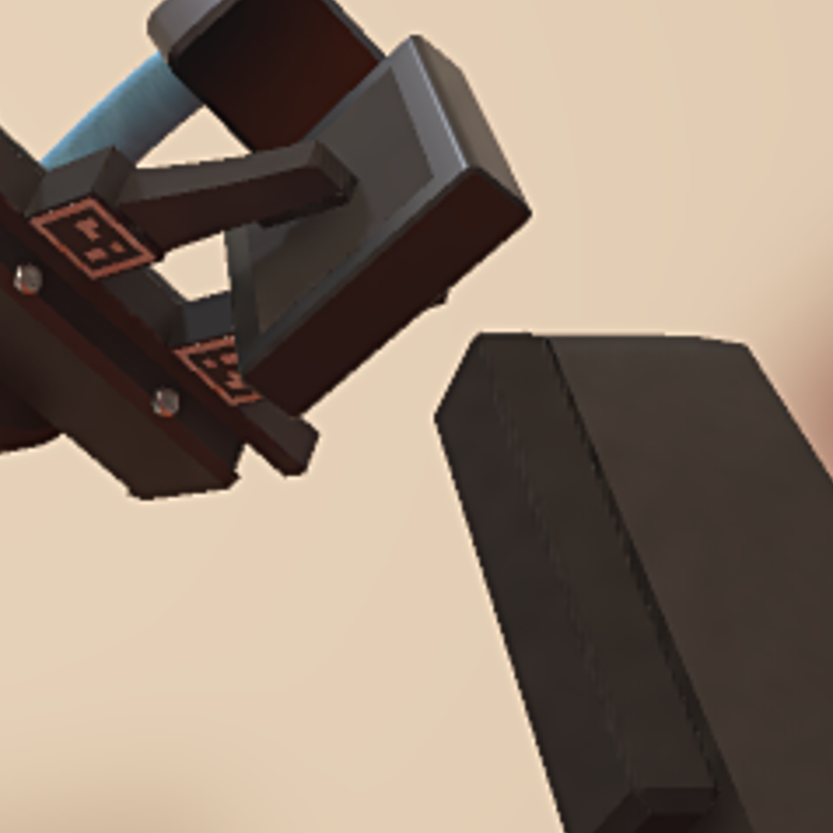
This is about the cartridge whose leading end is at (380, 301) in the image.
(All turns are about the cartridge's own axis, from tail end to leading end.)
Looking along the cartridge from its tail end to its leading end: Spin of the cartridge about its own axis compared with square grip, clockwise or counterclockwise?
clockwise
